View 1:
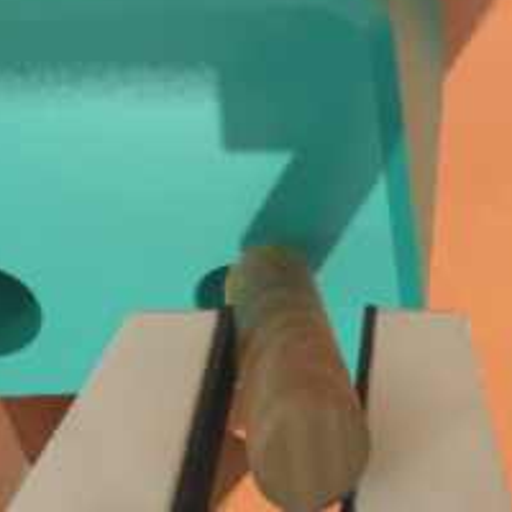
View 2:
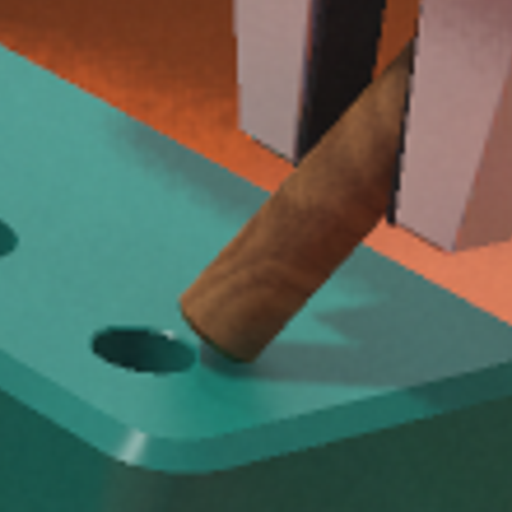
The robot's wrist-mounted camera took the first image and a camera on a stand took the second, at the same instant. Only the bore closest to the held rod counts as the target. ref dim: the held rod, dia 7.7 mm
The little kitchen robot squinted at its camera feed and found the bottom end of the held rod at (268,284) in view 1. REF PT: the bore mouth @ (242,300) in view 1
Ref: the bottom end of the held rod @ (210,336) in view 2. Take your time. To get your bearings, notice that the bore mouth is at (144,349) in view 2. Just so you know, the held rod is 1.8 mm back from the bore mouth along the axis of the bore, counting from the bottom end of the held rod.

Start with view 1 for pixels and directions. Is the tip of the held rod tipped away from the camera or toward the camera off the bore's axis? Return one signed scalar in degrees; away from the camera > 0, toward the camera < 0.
32
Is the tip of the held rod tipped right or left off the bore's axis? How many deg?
Left, 8 degrees
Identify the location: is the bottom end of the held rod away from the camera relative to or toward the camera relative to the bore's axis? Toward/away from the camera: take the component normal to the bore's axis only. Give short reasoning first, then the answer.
View 1: tip at (268,284), bore at (242,300)
View 2: tip at (210,336), bore at (144,349)
Let g be the gap along the axis, d the offset away from view 1's camera, and s the offset to the right in view 1
s ≈ 2.0 mm
In view 1 it looks -1.7 mm out along the axis: 0.74 g + 0.67 d - 0.01 s = -1.7
In view 2 it looks 1.8 mm out along the axis: 0.91 g - 0.2 d - 0.36 s = 1.8
Solving: g = 1.8 mm, d = -4.5 mm
Final answer: Toward
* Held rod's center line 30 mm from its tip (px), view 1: (304,426)
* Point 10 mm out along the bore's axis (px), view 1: (219,395)
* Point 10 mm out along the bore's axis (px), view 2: (163,233)
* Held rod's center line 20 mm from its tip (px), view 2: (380,147)
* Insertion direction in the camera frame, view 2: [-0.08, 0.90, 0.43]
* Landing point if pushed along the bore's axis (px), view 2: (207,356)
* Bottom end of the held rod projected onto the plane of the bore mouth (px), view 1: (272,268)
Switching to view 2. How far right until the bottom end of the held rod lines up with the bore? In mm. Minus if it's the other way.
-4.9
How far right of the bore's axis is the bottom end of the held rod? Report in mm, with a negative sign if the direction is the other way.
4.9
